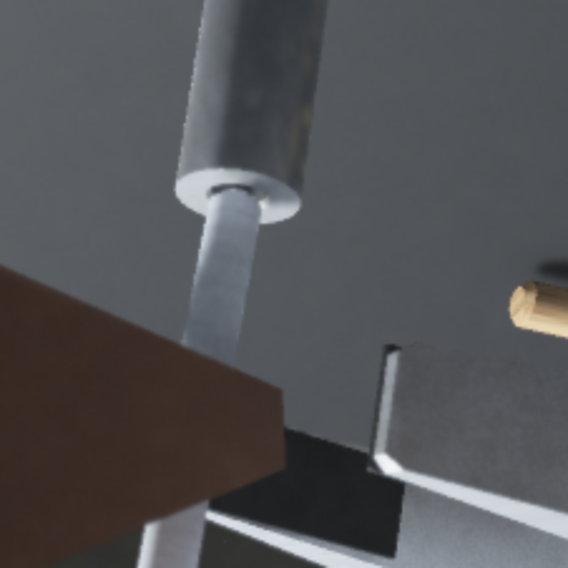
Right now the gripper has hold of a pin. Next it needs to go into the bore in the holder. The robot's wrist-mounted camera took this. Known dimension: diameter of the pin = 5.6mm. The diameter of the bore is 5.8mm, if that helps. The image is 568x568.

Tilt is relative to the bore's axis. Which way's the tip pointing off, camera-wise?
Away from the camera.
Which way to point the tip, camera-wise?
Toward the camera.
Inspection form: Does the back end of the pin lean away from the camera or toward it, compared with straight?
The back end leans 5° toward the camera.
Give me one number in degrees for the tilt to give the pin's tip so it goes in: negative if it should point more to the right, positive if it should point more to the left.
+2°
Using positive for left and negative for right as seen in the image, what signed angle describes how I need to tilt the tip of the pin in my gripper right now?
2°
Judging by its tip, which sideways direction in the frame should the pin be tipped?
Left
